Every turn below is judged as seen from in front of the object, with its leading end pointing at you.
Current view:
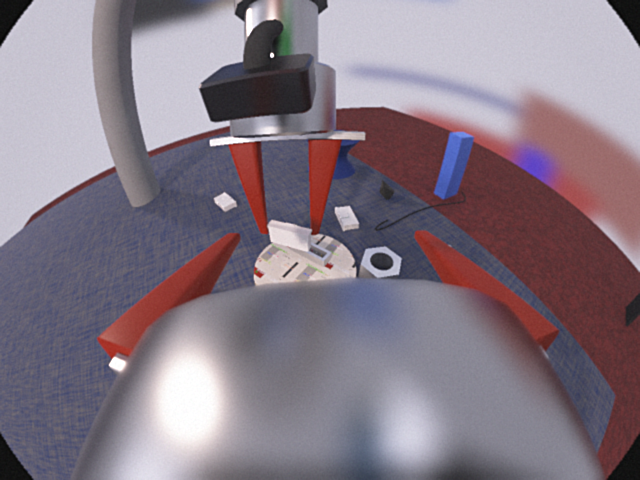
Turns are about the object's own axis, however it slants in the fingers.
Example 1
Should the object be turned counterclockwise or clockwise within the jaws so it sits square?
clockwise
